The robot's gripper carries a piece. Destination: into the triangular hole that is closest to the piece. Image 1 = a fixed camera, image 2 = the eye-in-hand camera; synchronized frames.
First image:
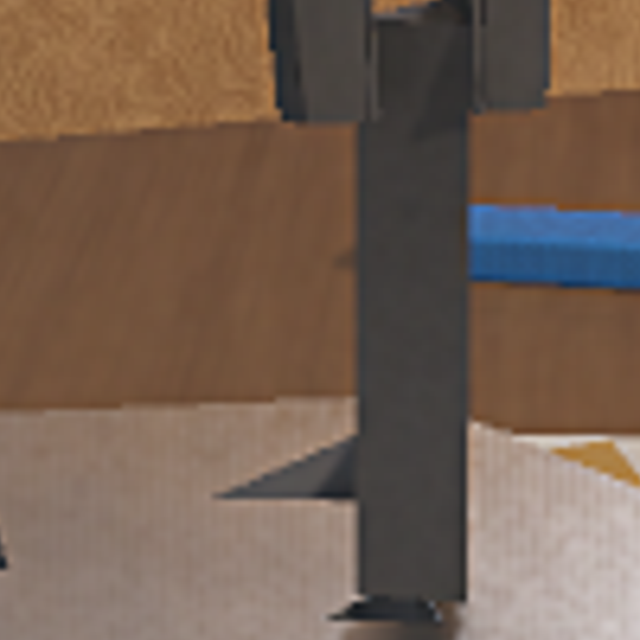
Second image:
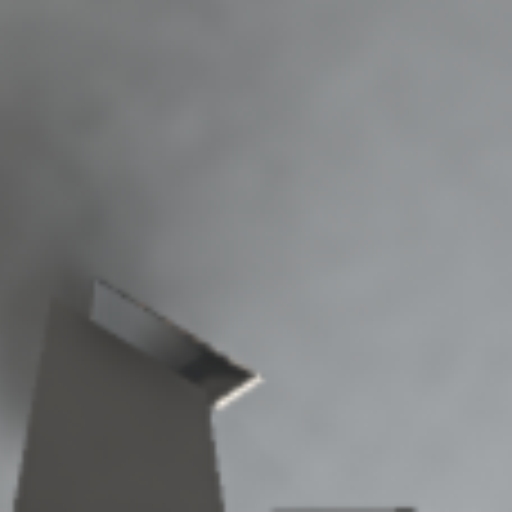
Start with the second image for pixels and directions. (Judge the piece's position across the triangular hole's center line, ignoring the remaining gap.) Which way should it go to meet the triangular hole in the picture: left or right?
Right

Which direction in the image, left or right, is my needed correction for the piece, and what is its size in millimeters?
Right, 4.6 mm

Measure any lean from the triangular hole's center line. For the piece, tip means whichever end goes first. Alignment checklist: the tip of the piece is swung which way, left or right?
right

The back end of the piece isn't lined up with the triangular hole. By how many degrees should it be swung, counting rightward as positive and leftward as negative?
+5°
